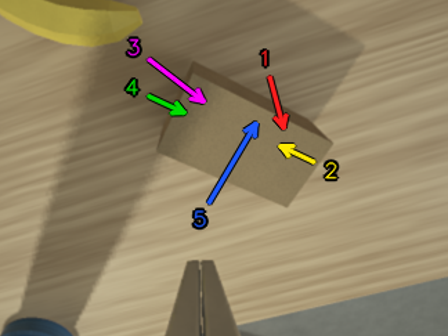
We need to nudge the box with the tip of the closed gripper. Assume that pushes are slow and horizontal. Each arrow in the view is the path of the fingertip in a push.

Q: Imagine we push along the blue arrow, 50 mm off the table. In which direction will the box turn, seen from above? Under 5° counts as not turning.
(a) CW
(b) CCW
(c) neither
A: c
